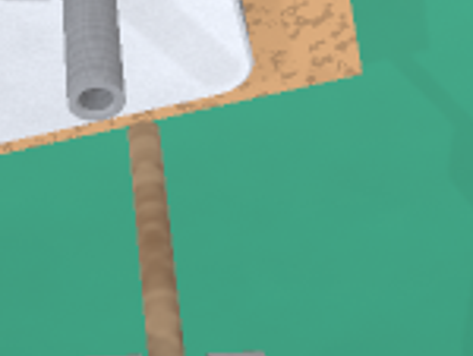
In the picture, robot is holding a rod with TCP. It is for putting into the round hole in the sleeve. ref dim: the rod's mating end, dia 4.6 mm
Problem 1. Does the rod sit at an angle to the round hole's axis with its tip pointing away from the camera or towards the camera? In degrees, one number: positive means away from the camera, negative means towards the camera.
0.0

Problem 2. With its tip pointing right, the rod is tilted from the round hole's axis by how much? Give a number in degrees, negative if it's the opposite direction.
0.0

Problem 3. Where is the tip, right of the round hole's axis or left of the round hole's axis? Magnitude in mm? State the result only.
Right, 6.6 mm

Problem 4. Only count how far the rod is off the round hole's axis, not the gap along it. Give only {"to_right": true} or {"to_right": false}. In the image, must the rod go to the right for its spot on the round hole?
{"to_right": false}

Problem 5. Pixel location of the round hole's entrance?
(96, 102)

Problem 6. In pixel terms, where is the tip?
(143, 129)

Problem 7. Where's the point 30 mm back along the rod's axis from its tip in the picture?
(161, 303)

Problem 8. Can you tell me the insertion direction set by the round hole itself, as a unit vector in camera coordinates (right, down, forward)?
[-0.06, -0.76, 0.64]

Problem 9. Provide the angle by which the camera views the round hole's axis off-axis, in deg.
47.7 degrees

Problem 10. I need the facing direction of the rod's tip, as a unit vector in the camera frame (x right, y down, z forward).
[-0.06, -0.76, 0.64]

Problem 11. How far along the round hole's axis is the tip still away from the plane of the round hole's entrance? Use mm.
7.2 mm

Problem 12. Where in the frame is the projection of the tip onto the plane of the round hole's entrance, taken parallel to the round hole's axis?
(139, 93)

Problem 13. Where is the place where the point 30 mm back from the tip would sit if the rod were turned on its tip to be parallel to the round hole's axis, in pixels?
(161, 303)
